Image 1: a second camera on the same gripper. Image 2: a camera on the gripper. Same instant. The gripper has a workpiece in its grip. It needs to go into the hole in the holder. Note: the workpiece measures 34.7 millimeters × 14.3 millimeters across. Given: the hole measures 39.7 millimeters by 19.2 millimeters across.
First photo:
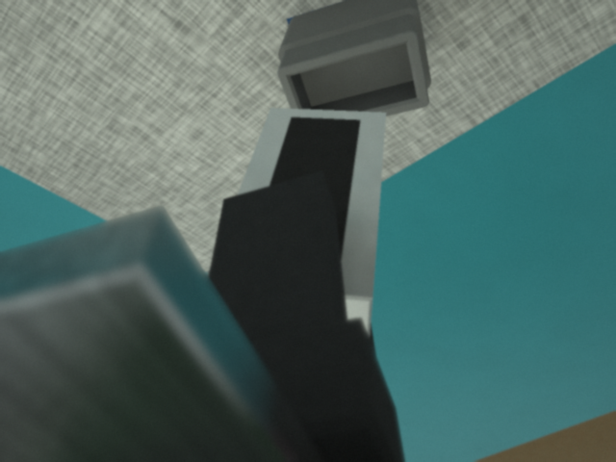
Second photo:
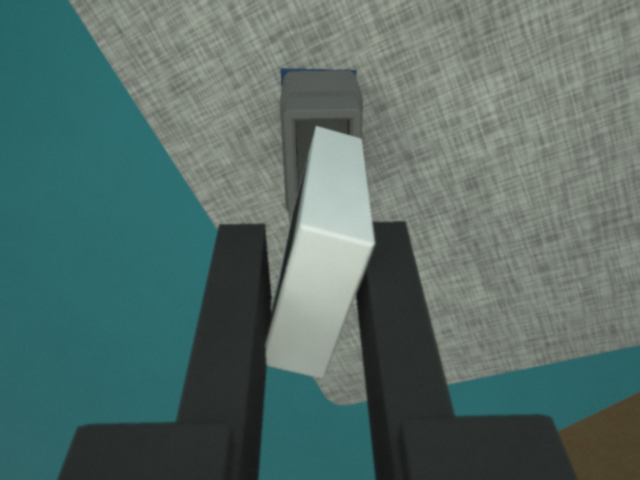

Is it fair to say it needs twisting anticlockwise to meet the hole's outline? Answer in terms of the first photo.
Yes

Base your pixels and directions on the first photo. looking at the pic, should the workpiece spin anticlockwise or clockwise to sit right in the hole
anticlockwise

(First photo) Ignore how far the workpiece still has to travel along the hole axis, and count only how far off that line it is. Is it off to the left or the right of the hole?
left

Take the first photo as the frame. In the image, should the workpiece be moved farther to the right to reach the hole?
Yes

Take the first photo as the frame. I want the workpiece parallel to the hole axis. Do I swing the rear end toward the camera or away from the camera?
toward

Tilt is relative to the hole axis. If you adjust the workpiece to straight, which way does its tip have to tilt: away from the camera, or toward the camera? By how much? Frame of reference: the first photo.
Away from the camera, 4 degrees

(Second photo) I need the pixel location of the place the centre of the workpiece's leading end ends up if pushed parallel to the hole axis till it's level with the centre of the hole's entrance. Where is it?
[321, 154]

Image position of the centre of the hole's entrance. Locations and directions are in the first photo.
[353, 88]

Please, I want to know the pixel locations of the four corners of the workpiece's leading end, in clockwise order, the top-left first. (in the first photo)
[273, 108], [384, 113], [381, 149], [276, 144]

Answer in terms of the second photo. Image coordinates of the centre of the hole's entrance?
[323, 173]

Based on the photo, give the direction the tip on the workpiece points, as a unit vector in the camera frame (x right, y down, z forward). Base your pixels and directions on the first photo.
[0.15, -0.71, 0.69]

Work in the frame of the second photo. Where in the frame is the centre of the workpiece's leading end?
[323, 183]

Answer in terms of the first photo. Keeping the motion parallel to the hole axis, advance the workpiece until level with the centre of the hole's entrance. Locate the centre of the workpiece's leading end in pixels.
[332, 94]

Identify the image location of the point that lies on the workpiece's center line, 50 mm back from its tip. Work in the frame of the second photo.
[317, 262]

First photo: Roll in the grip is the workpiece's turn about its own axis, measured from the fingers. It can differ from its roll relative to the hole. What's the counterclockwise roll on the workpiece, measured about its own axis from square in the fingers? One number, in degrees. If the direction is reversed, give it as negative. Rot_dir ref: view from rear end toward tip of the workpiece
-16

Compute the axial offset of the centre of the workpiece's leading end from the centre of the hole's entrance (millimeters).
23.9 mm

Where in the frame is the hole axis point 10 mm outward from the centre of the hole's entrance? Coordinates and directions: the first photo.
[352, 101]

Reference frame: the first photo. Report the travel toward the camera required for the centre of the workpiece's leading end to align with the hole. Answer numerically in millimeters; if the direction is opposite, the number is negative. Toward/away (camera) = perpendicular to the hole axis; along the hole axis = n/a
3.1

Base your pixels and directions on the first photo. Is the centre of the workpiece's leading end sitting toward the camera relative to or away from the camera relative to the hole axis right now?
away

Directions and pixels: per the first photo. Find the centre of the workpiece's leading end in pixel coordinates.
[328, 129]
